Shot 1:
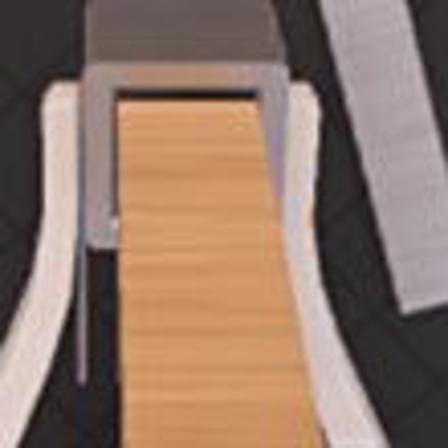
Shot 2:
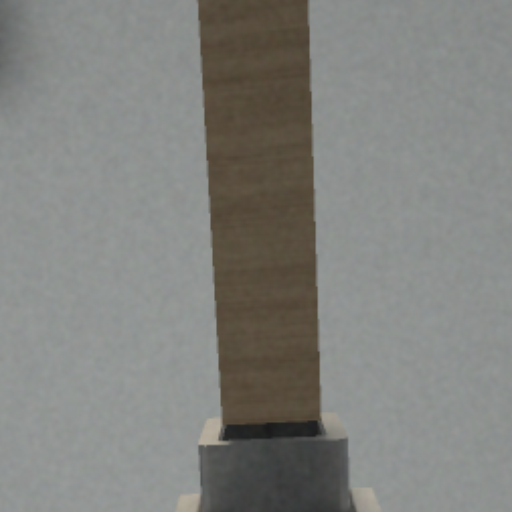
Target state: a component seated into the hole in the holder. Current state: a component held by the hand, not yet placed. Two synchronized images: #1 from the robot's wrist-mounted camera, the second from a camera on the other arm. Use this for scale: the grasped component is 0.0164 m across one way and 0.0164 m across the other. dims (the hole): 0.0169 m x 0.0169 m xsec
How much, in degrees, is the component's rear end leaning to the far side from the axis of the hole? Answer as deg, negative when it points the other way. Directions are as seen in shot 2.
0.0
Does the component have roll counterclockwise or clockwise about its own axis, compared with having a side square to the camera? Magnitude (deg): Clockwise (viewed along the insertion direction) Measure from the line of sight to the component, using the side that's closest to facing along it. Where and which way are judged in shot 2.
0.0°
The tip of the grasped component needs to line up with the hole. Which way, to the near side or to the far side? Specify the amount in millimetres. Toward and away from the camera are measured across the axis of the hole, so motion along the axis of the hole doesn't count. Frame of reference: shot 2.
0.0 mm
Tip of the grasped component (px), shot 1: (186, 166)
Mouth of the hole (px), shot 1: (185, 157)
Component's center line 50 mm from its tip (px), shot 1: (207, 372)
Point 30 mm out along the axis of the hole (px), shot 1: (196, 268)
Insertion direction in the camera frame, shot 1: [0.00, -0.48, 0.88]
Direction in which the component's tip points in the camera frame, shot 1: [0.00, -0.48, 0.88]
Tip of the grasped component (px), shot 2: (270, 413)
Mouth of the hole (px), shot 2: (271, 427)
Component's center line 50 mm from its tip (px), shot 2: (257, 111)
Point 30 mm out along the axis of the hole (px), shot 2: (263, 253)
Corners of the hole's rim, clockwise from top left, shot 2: (225, 421), (317, 416), (323, 435), (221, 439)
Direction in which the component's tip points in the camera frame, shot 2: [0.07, 0.97, 0.22]
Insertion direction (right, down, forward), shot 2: [0.07, 0.97, 0.22]
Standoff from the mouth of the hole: 2.5 mm
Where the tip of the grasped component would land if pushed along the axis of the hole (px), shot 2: (271, 427)
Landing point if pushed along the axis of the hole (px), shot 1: (185, 157)
